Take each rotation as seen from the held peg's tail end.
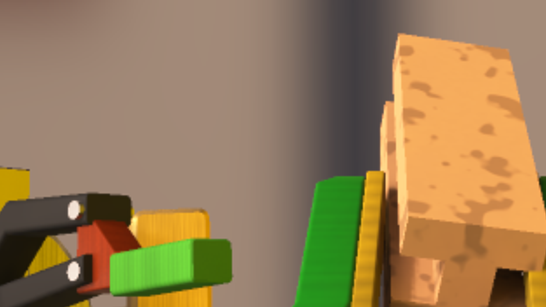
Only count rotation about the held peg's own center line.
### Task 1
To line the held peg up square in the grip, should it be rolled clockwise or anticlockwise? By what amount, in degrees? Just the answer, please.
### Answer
11° anticlockwise
